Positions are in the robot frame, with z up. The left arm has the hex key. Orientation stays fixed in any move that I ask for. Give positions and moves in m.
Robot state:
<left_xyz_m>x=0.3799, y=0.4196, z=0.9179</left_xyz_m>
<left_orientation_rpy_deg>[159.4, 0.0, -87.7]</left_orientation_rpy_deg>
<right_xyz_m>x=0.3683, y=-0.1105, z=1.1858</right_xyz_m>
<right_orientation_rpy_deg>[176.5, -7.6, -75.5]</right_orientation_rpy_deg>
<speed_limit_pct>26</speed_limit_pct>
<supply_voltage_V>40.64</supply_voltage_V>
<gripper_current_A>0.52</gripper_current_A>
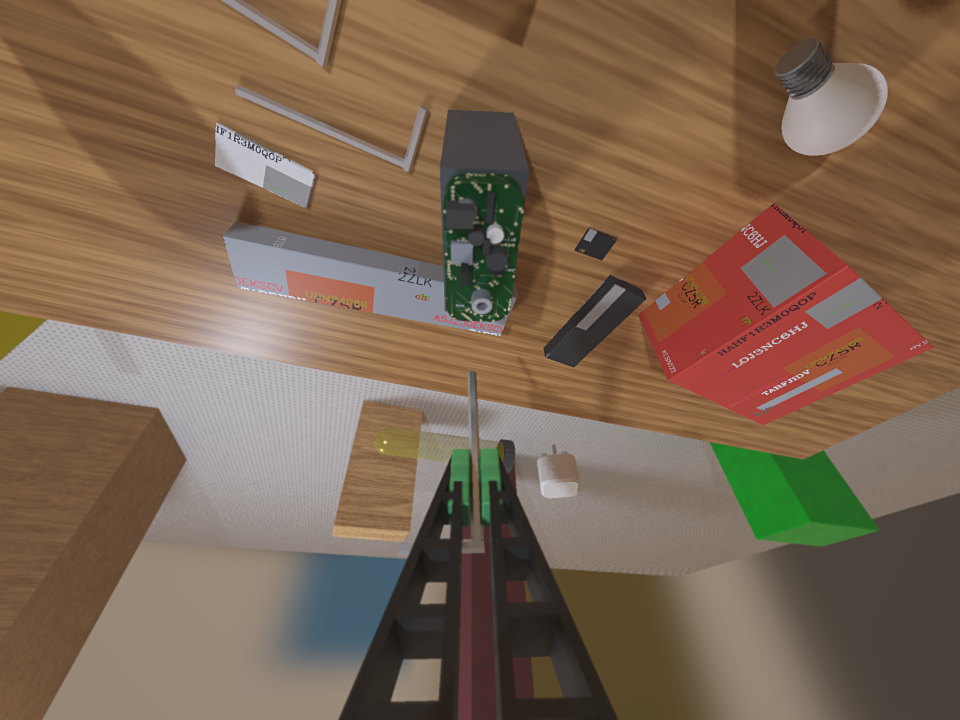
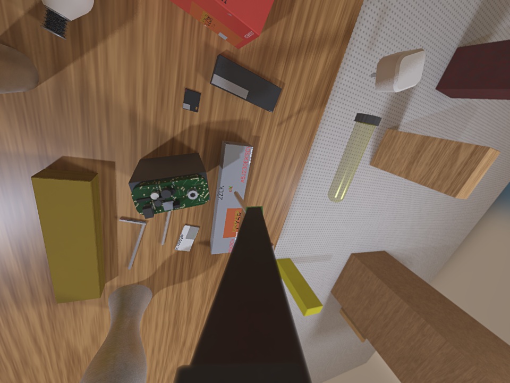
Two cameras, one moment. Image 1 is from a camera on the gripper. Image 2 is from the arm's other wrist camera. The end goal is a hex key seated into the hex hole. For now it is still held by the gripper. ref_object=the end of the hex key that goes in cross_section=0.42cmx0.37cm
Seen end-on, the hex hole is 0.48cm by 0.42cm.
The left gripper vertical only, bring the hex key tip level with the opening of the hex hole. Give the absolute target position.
x=0.3799, y=0.4196, z=0.9130

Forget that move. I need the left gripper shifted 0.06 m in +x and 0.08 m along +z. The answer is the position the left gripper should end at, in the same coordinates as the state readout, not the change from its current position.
x=0.4399, y=0.4196, z=0.9979
